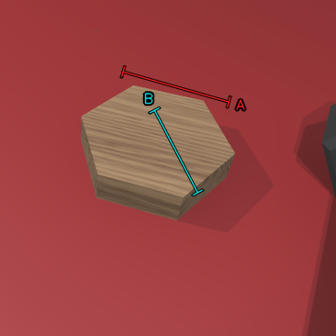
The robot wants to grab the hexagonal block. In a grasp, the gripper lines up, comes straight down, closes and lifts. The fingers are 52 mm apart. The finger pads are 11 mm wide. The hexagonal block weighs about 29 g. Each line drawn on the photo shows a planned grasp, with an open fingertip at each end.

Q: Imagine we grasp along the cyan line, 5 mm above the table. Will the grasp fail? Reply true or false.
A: true
